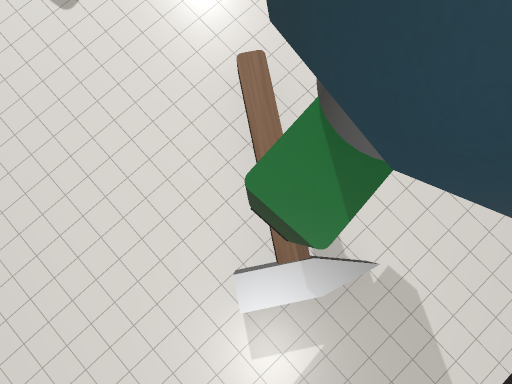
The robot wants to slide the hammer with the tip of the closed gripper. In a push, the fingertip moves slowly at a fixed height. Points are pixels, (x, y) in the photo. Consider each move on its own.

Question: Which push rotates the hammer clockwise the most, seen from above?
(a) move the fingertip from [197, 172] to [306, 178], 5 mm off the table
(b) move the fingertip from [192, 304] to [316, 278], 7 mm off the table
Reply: (a)

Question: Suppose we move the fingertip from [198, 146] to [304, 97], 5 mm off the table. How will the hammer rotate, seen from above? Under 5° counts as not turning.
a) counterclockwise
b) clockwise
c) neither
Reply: b

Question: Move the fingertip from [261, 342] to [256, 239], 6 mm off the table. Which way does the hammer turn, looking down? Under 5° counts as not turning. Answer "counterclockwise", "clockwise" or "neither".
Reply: clockwise
